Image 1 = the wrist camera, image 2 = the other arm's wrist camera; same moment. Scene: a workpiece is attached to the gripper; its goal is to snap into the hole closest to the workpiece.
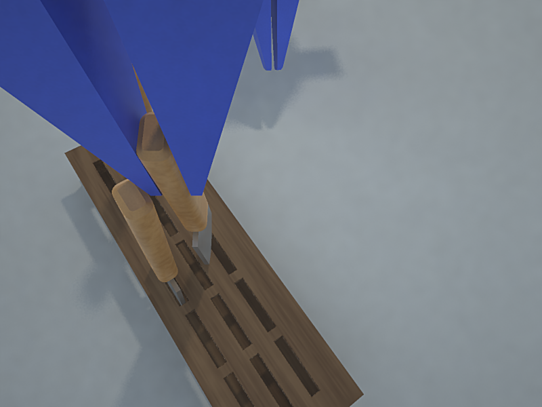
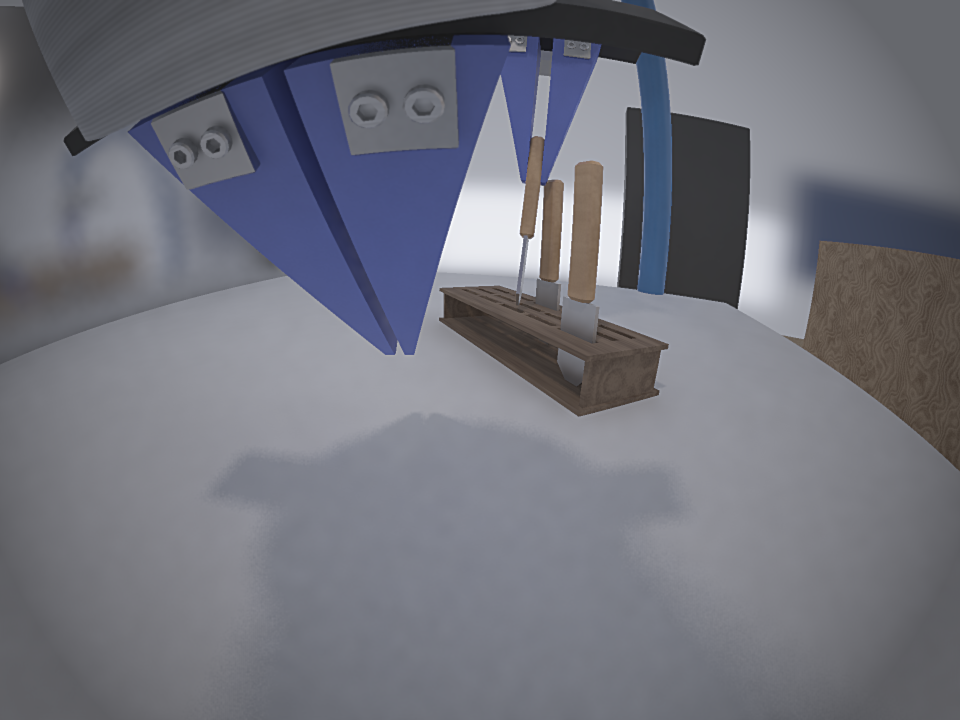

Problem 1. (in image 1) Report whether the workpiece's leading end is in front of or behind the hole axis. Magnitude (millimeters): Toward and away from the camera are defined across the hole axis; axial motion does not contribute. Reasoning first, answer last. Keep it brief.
Image 1: lower end at (210, 242), hole at (217, 249)
Image 2: lower end at (517, 305), hole at (511, 308)
Let g be the gap along the axis, d the offset away from image 1's camera, and s the offset to the right in image 1
s ≈ -3.3 mm
In image 1 it looks 4.3 mm out along the axis: 0.36 g + 0.93 d + 0.02 s = 4.3
In image 2 it looks 2.1 mm out along the axis: 0.98 g - 0.2 d - 0.01 s = 2.1
Solving: g = 2.8 mm, d = 3.6 mm
Final answer: behind, 3.6 mm
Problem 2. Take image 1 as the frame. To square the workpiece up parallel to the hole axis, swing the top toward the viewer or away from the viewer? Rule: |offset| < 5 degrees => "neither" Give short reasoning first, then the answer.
Lower end at (210, 242)
50 mm back along its center line: (194, 212)
If it were straight, that would be at (204, 197)
The difference has a component of 13.1 px toward the viewer
At about 2.14 px/mm, that's 13.1 / 2.14 = 6.1 mm
Its top leans asin(6.1 / 50) = 7° that way, so its lower end points away from the viewer
Final answer: away
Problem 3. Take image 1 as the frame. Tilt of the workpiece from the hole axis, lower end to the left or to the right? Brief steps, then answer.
Lower end at (210, 242)
50 mm back along its center line: (194, 212)
If it were straight, that would be at (204, 197)
The difference has a component of 11.1 px to the left
At about 2.44 px/mm, that's 11.1 / 2.44 = 4.5 mm
Its top leans asin(4.5 / 50) = 5° that way, so its lower end points to the right
Final answer: right
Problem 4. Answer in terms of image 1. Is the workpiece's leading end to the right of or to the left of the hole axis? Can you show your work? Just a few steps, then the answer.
Lower end at (210, 242), hole at (217, 249)
Gap along the axis ≈ 2.8 mm
Pushed straight in, it lands at (210, 244)
Its miss has a component of 6.4 px to the left
Scale that way ≈ 1.91 px/mm
Offset = 6.4 / 1.91 = 3.4 mm
Final answer: left
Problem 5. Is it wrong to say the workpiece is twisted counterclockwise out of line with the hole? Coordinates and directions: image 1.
Yes
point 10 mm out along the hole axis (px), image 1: (216, 242)
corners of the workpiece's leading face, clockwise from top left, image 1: (209, 232), (211, 232), (210, 252), (208, 252)
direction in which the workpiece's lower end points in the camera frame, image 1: [0.00, 0.34, 0.94]
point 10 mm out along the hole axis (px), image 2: (512, 293)
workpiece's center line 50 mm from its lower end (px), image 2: (527, 230)
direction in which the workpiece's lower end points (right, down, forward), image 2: [-0.12, 0.97, 0.22]
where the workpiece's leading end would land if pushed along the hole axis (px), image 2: (517, 309)
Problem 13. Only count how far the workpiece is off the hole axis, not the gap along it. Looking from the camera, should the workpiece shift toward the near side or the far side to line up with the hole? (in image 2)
Far side
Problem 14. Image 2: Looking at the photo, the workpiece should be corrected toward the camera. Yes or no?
No
